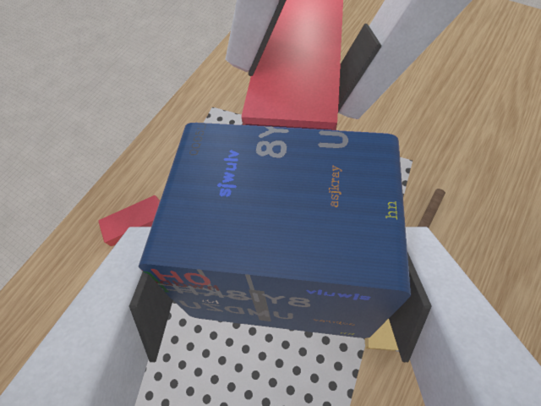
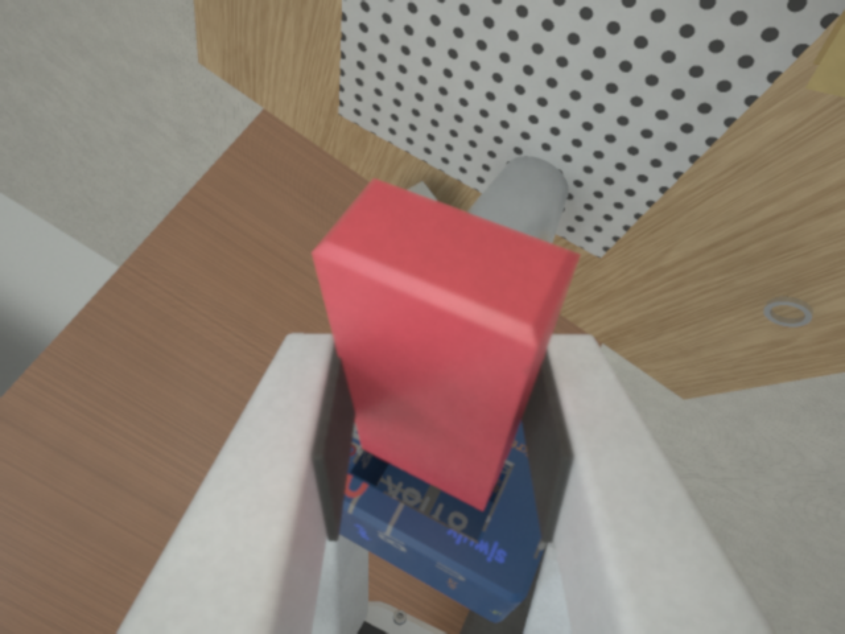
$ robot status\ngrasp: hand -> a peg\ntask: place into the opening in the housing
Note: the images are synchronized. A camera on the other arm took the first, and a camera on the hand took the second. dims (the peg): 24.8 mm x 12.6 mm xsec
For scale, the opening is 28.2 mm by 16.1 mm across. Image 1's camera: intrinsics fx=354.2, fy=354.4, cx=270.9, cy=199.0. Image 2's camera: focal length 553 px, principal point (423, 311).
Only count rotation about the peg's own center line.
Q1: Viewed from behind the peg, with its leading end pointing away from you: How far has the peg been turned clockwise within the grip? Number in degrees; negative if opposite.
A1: +27.1
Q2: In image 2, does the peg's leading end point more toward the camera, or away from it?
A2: away
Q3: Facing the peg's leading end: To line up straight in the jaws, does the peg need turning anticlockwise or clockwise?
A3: clockwise
